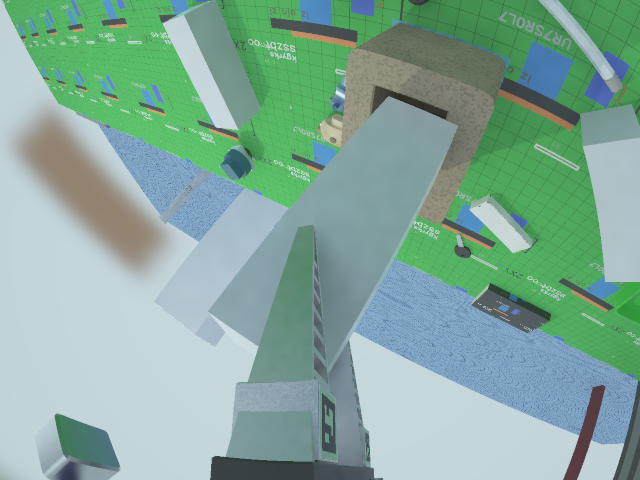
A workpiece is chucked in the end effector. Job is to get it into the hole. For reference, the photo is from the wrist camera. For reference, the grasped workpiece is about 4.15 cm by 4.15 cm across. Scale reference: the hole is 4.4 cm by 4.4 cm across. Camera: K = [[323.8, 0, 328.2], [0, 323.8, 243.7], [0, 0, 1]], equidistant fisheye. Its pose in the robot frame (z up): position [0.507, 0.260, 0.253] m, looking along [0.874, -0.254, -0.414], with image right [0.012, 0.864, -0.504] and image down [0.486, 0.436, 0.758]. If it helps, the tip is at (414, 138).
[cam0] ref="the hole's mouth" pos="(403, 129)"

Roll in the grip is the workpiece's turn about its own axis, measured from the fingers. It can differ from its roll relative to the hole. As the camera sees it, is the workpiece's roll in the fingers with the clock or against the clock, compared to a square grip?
with the clock

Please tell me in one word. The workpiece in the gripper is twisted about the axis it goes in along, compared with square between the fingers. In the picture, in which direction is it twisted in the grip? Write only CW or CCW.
CW

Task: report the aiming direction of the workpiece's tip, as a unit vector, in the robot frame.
[0.06, 0.00, -1.00]

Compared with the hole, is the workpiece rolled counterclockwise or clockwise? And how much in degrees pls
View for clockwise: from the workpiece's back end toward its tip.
Clockwise, 2 degrees

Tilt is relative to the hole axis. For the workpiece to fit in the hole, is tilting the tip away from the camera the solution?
Yes

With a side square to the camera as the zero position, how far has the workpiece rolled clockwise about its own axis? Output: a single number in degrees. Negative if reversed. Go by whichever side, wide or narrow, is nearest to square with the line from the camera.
-12

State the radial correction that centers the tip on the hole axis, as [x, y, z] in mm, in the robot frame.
[0.0, -8.8, 0.0]

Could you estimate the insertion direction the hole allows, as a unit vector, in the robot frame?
[0.09, 0.00, -1.00]

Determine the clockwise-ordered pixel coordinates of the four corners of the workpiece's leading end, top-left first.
(388, 96), (458, 125), (436, 177), (377, 149)

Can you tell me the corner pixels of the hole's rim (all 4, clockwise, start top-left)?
(374, 85), (447, 112), (428, 169), (366, 143)

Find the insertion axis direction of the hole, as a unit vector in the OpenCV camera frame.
[0.50, -0.71, 0.49]

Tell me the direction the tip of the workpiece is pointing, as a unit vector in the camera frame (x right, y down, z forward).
[0.51, -0.73, 0.47]

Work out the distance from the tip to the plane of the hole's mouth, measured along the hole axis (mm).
5 mm

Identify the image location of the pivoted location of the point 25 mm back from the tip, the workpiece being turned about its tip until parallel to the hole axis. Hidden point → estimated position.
(399, 161)

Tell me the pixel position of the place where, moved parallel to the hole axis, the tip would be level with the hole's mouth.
(416, 134)
